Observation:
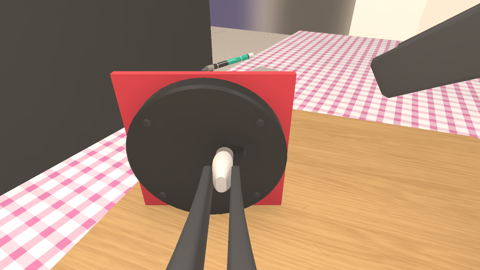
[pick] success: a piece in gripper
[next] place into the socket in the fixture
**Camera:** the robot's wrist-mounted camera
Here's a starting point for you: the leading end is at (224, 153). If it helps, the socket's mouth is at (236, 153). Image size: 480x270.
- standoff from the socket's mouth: 1.1 mm
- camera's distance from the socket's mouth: 16.7 cm
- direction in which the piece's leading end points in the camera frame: [0.00, -0.40, 0.92]

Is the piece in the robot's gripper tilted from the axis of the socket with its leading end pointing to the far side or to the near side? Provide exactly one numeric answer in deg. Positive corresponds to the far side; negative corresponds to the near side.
9

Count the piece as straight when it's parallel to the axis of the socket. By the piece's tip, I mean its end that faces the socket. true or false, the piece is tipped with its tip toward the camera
false
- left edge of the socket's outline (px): (227, 152)
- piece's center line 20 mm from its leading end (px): (222, 170)

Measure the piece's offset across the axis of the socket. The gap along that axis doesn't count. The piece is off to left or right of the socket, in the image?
Left

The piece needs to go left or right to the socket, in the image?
Right

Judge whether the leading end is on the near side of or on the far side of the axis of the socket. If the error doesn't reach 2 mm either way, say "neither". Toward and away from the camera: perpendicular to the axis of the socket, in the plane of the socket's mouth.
neither
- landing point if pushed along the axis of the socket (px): (224, 152)
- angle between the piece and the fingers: 9°
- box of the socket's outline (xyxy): [227, 145, 245, 160]
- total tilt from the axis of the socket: 9°
